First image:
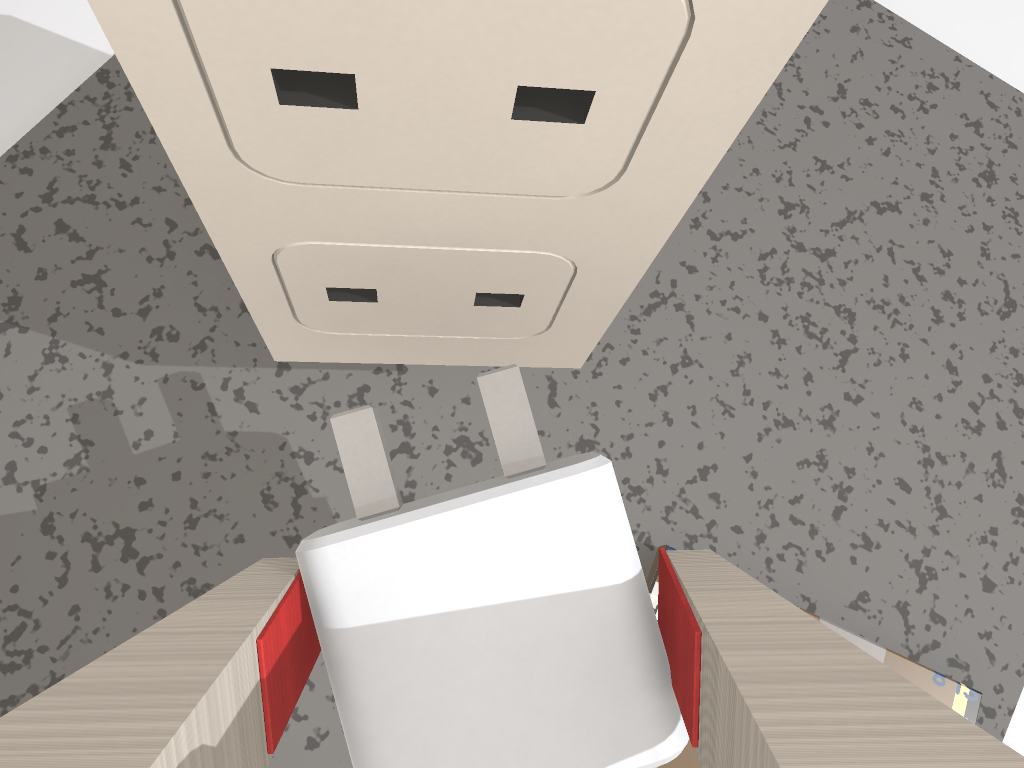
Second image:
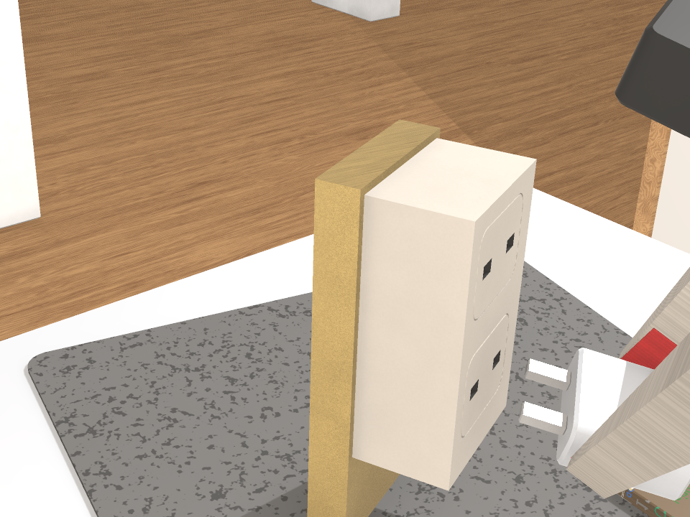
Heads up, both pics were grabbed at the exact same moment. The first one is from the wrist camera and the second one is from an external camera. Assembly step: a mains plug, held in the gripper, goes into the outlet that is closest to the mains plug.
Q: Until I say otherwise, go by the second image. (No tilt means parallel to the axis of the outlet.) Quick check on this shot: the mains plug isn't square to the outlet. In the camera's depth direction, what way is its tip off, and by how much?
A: Toward the camera, 21°

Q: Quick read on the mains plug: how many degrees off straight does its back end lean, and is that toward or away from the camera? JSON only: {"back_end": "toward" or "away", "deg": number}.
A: {"back_end": "away", "deg": 21}

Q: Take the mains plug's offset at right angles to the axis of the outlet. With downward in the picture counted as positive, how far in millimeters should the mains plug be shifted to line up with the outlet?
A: -1.1 mm

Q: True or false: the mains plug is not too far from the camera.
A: False

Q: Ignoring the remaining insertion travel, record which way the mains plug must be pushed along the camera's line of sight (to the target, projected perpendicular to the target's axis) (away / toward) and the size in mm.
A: Toward, 0.8 mm

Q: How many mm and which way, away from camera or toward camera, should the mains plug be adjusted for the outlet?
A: 0.8 mm toward the camera.
